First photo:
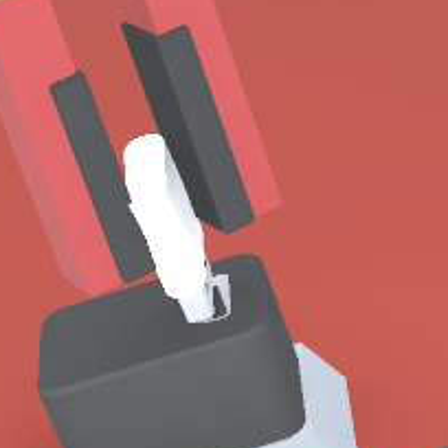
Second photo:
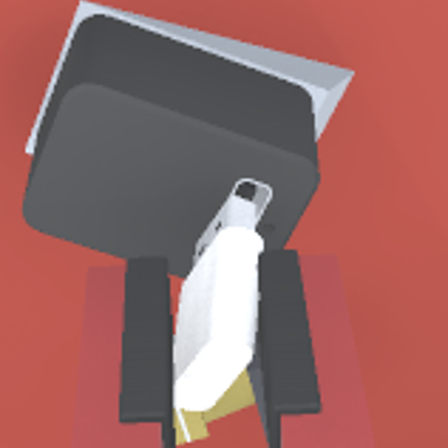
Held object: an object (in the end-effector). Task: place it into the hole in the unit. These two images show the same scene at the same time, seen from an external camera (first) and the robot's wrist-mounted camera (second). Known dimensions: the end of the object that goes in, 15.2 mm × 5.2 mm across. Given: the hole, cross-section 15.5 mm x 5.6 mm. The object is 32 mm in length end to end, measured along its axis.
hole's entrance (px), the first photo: [213, 298]
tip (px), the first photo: [199, 294]
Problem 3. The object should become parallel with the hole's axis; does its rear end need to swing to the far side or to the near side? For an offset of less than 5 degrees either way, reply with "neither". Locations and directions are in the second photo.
near side
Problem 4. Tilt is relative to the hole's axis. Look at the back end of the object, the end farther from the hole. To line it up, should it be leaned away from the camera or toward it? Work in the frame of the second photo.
Toward it
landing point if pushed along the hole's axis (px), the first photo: [203, 303]
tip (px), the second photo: [226, 225]
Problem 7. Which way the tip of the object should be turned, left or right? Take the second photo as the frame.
It should be turned to the left.
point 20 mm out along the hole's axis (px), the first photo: [179, 211]
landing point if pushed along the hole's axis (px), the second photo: [226, 218]
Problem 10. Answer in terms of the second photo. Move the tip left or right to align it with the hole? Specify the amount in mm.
right, 2.2 mm
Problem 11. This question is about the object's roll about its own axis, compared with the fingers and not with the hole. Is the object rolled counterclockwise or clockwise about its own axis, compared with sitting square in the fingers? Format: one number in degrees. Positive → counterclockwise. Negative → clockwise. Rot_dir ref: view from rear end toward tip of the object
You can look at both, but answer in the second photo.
-27
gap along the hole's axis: 2.1 mm
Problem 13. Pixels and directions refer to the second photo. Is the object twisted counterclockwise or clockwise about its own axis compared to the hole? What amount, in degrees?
clockwise, 3 degrees
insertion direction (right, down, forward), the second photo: [0.02, -0.65, 0.76]
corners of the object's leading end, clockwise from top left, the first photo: [185, 272], [211, 265], [214, 317], [188, 325]
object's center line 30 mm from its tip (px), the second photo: [210, 364]
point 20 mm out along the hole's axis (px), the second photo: [239, 292]
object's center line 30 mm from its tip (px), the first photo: [148, 178]
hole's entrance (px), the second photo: [239, 218]
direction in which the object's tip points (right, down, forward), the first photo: [0.25, 0.72, 0.65]
